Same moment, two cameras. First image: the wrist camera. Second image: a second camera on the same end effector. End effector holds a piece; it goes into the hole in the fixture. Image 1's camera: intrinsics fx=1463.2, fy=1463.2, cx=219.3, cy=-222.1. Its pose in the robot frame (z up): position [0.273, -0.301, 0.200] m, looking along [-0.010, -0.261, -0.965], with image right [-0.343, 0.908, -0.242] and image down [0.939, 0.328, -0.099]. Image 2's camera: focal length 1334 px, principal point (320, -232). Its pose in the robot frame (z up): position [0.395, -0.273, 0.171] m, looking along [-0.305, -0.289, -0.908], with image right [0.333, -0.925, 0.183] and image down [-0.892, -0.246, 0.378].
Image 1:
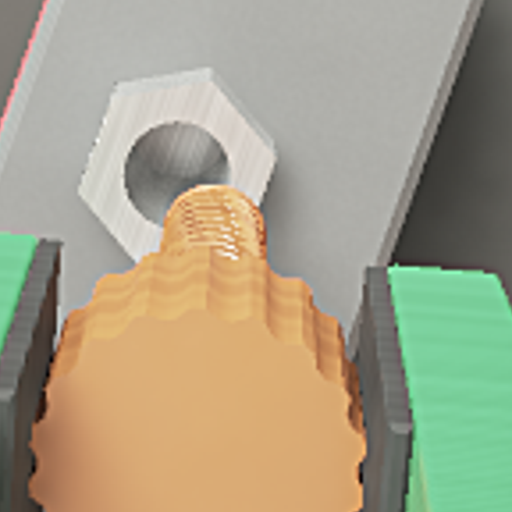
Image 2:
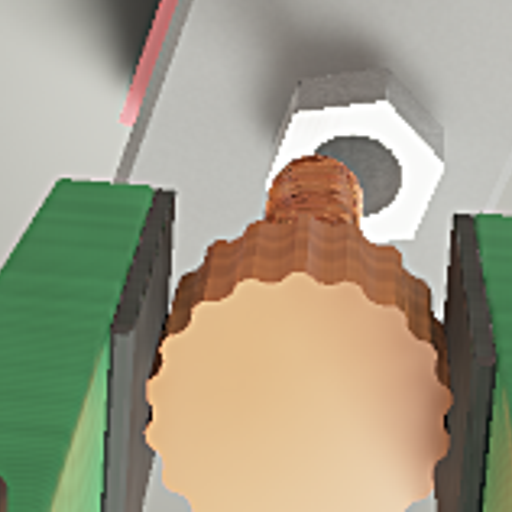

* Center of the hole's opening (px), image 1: (177, 175)
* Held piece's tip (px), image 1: (214, 230)
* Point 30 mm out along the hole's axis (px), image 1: (169, 273)
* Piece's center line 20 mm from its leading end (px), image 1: (206, 341)
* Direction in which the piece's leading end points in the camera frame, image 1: [0.03, -0.15, 0.99]
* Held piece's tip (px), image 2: (314, 196)
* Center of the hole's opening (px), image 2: (354, 176)
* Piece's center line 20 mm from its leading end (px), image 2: (306, 300)
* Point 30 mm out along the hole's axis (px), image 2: (338, 373)
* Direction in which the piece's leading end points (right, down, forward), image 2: [0.03, -0.15, 0.99]
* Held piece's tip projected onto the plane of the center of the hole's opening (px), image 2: (320, 151)
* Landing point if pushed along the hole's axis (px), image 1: (214, 205)
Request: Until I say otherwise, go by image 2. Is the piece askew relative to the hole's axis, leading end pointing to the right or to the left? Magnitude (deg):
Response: 1 deg left
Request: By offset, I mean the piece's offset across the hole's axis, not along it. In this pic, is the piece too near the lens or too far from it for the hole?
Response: Too near
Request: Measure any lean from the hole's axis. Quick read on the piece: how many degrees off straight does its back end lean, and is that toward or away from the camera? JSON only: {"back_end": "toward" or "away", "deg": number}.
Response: {"back_end": "toward", "deg": 9}
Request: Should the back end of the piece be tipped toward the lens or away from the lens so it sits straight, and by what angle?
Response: Away from the lens, 9°
